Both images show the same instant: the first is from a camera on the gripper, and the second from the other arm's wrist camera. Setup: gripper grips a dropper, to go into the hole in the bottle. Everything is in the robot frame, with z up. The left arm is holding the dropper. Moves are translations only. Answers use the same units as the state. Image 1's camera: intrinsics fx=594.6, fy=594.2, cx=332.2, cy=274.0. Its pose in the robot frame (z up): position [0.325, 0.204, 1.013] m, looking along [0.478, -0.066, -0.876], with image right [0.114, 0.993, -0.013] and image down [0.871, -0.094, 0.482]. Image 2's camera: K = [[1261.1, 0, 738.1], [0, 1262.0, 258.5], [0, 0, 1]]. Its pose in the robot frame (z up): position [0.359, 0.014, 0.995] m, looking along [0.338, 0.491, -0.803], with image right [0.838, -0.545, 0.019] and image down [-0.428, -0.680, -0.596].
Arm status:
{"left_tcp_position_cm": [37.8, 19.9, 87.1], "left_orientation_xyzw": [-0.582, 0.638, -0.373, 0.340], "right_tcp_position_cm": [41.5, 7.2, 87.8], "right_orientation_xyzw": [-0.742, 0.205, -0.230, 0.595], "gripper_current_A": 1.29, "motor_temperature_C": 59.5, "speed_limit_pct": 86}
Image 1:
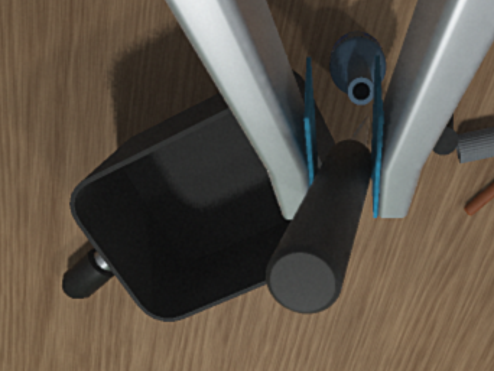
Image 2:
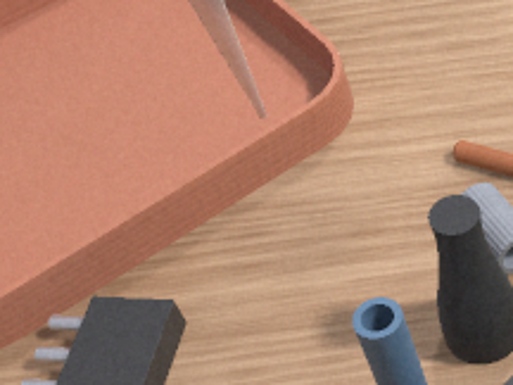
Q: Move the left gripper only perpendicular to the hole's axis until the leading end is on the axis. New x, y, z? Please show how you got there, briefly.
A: Now at [37.8, 19.9, 87.1]
Move by [0.7, -0.1, 0.0]
x: 37.8 + 0.7 = 38.5
y: 19.9 - 0.1 = 19.8
z: 87.1 + 0.0 = 87.1
Answer: [38.5, 19.8, 87.1]
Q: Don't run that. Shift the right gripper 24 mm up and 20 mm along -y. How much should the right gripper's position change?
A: [0.0, -2.0, 2.4]
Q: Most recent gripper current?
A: 1.29 A
